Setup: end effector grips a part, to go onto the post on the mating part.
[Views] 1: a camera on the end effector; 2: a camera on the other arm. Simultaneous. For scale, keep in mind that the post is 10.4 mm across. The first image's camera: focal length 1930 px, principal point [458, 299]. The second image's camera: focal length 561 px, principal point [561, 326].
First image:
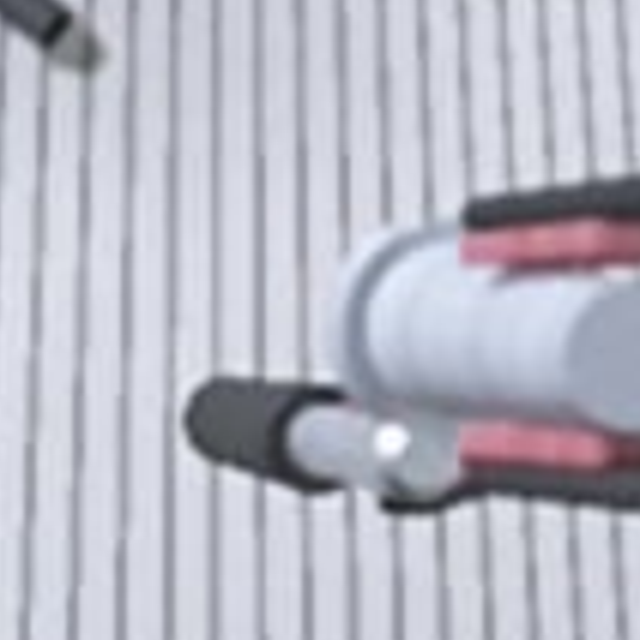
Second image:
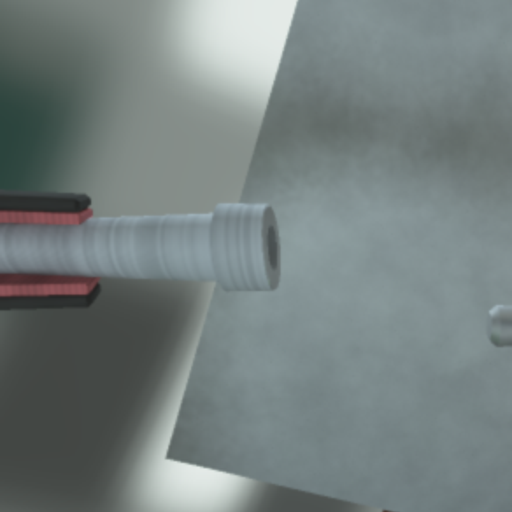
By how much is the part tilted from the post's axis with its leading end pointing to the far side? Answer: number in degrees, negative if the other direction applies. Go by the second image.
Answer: -2
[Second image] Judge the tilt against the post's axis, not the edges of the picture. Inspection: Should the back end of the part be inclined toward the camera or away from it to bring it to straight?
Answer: The back end should be inclined 2° toward the camera.
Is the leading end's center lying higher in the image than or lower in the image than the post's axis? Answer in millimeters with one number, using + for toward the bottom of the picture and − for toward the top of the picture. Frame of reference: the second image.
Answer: -18
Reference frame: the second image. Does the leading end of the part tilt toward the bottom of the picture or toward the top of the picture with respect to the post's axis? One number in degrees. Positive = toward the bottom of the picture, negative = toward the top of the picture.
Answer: -2
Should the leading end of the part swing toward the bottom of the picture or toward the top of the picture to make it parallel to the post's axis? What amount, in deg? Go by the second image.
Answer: down, 2 degrees
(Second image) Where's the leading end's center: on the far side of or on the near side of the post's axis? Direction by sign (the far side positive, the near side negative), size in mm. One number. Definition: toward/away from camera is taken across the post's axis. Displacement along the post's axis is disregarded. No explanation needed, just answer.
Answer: +9
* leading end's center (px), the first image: [426, 326]
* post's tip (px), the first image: [421, 460]
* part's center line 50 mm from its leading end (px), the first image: [598, 351]
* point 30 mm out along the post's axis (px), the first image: [494, 475]
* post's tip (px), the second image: [489, 326]
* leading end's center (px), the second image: [272, 247]
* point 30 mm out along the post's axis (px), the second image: [361, 326]
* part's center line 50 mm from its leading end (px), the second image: [8, 247]
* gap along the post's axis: 50 mm
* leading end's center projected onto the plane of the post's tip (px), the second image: [482, 256]
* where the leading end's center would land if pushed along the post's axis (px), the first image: [317, 332]
